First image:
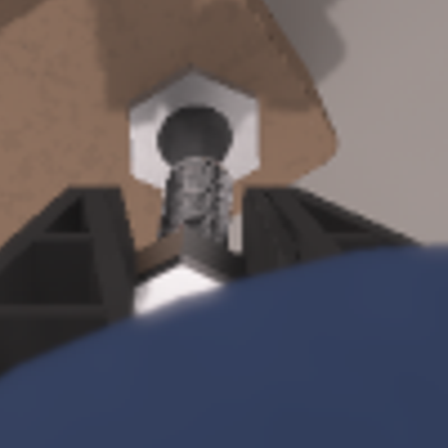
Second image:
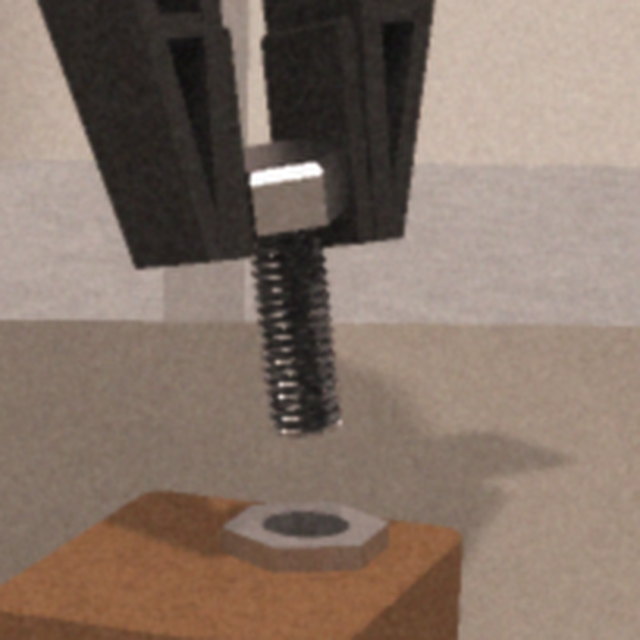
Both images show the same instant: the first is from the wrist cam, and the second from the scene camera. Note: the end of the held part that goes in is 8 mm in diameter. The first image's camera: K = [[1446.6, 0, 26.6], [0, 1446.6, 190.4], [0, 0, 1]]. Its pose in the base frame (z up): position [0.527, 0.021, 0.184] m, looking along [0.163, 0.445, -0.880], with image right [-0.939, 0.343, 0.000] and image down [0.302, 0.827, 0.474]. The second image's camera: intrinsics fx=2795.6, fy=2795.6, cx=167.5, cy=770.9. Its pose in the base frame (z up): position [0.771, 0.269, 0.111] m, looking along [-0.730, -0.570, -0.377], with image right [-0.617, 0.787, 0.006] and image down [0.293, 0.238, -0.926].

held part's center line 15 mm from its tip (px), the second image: (291, 288)
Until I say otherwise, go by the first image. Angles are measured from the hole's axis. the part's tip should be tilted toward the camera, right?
yes
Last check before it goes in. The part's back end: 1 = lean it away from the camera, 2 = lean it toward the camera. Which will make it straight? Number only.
1
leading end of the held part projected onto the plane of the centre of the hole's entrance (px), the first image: (190, 142)
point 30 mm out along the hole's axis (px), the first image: (223, 264)
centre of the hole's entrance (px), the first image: (194, 139)
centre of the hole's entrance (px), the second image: (305, 524)
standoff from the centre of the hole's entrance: 11.2 mm
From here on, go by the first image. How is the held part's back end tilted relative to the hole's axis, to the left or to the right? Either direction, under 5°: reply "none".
left
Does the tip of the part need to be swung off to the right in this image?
No.
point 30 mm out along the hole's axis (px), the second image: (313, 246)
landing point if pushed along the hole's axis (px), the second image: (304, 526)
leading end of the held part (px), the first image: (199, 185)
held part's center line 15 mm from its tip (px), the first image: (191, 248)
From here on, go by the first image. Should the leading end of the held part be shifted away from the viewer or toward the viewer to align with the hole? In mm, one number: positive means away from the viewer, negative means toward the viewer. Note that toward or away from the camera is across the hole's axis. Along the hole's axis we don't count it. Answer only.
-0.3
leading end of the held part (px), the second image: (306, 424)
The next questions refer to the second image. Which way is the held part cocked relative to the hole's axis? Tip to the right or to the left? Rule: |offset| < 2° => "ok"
right
